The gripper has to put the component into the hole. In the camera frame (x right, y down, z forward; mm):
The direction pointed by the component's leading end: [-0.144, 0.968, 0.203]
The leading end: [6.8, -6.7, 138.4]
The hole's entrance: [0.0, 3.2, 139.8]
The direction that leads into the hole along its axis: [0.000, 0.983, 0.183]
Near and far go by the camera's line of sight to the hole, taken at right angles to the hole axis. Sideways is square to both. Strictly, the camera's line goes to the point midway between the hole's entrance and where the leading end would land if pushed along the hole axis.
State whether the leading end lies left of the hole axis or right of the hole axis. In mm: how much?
6.7 mm right
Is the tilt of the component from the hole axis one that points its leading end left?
Yes
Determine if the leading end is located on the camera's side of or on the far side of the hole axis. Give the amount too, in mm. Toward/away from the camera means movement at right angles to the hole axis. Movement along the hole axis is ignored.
0.5 mm to the far side
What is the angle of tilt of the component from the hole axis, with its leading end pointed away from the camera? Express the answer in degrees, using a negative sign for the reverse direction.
+1
